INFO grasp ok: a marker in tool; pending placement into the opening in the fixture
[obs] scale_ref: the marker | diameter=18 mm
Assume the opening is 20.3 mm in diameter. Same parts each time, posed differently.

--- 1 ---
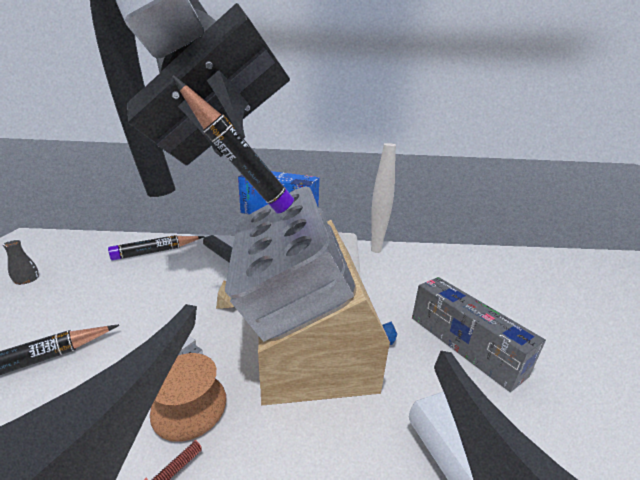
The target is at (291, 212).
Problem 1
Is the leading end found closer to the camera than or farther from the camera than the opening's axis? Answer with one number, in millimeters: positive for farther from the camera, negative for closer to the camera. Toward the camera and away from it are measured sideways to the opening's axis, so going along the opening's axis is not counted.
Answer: 1.1

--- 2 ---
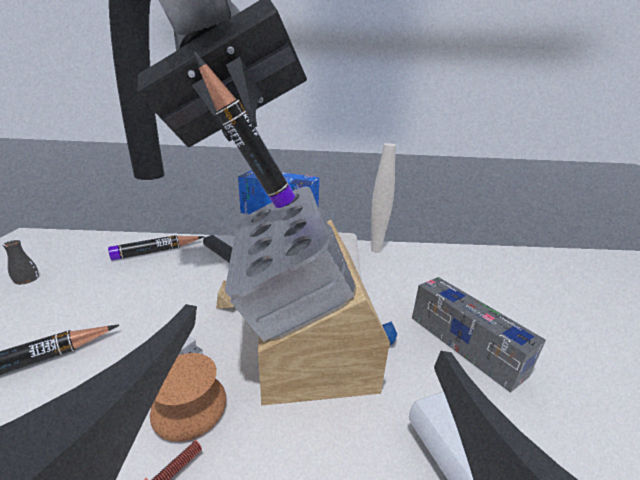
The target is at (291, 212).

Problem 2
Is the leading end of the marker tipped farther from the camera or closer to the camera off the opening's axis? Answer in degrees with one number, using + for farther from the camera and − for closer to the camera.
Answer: 0

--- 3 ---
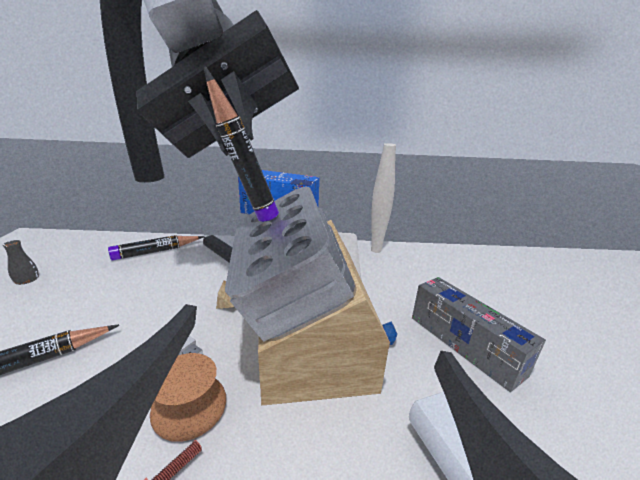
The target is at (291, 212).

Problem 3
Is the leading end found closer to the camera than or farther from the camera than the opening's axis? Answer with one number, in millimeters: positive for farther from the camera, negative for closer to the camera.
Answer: 11.4
